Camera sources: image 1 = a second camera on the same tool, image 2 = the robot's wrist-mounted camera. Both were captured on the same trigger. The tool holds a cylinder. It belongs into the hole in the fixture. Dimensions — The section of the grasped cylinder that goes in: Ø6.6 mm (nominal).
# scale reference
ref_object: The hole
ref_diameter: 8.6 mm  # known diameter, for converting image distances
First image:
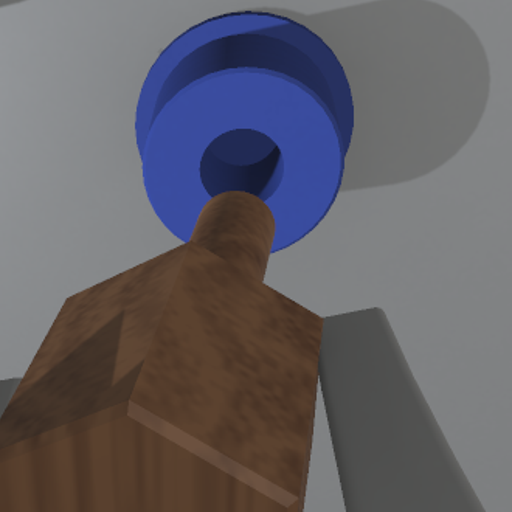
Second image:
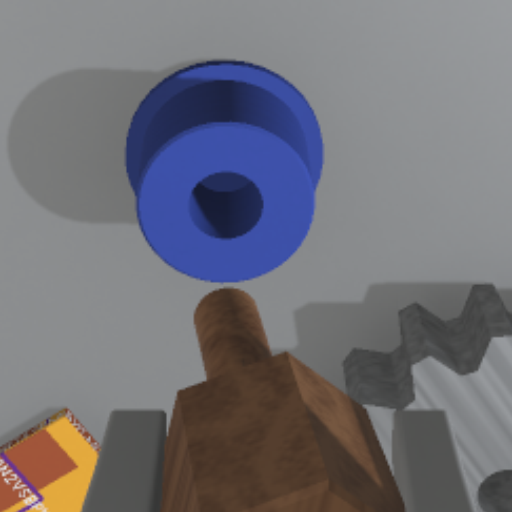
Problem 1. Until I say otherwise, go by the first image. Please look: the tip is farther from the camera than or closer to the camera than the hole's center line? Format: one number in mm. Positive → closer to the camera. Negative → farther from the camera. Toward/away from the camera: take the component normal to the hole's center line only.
2.5
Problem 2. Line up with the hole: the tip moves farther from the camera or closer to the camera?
Farther
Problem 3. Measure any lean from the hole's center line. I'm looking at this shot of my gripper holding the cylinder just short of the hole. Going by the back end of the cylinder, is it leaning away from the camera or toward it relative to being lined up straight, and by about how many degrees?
Away from the camera, 2°
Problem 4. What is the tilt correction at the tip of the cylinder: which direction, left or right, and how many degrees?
Left, 7°
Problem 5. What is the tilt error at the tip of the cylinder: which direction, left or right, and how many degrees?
Right, 7°
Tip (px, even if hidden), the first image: x=237, y=222
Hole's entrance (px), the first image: x=241, y=169
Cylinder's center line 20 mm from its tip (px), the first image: x=198, y=344
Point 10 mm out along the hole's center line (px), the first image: x=240, y=207
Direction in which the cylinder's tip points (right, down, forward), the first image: [0.27, -0.56, 0.78]
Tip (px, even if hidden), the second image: x=224, y=312
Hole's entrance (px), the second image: x=225, y=205
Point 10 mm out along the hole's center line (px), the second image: x=226, y=246
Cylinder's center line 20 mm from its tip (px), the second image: x=255, y=425
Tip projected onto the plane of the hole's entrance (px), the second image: x=223, y=225
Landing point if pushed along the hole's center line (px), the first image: x=239, y=145
